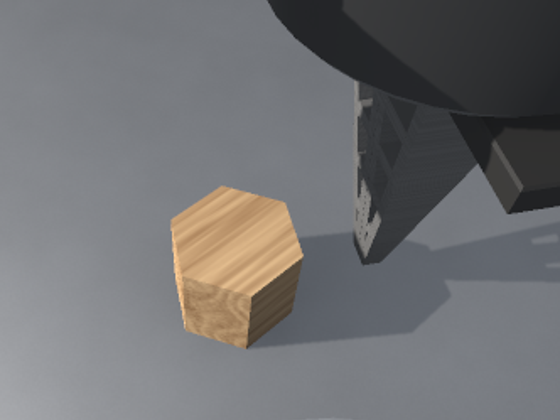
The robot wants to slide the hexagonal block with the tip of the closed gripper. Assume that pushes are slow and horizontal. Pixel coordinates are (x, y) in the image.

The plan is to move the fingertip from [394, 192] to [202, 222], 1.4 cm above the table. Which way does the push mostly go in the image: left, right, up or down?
left

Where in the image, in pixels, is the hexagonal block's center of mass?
[234, 268]

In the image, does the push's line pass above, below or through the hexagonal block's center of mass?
Above it

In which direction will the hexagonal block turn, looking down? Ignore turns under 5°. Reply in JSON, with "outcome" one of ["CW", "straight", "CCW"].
{"outcome": "CCW"}
